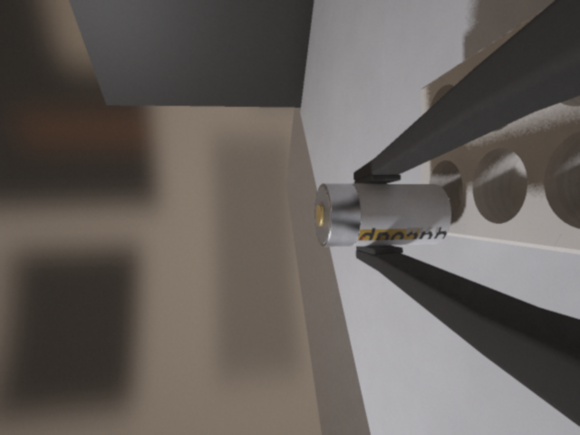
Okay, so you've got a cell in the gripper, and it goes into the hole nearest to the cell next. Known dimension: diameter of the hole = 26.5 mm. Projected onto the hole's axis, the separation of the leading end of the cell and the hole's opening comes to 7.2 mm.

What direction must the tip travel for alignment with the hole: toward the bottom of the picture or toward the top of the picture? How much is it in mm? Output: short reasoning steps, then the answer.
Tip at (433, 214), hole at (444, 190)
Gap along the axis ≈ 7.2 mm
Pushed straight in, it lands at (448, 213)
Its miss has a component of 23.4 px toward the bottom of the picture
Scale that way ≈ 2.27 px/mm
Offset = 23.4 / 2.27 = 10.3 mm
Final answer: Up, 10.3 mm
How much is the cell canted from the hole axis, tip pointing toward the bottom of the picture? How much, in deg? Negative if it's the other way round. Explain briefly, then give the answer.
Tip at (433, 214)
50 mm back along its center line: (321, 215)
If it were straight, that would be at (320, 217)
The difference has a component of 2.4 px toward the top of the picture
At about 2.42 px/mm, that's 2.4 / 2.42 = 1.0 mm
Its tail end leans asin(1.0 / 50) = 1° that way, so its tip points toward the bottom of the picture
Final answer: 1
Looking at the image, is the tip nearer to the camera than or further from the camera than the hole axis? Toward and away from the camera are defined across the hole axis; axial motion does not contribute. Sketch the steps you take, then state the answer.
Tip at (433, 214), hole at (444, 190)
Gap along the axis ≈ 7.2 mm
Pushed straight in, it lands at (448, 213)
Its miss has a component of 4.3 px nearer to the camera
Scale that way ≈ 1.31 px/mm
Offset = 4.3 / 1.31 = 3.3 mm
Final answer: Nearer
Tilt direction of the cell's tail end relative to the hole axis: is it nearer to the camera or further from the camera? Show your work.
If it were straight, the cell would be seen about 60° from end-on
It's seen about 58° from end-on
Its tail end leans 60 - 58 = 2° nearer to the camera, so its tip points further from the camera
Final answer: Nearer
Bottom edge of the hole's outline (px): (444, 220)
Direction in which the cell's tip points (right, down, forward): [0.99, -0.01, 0.17]
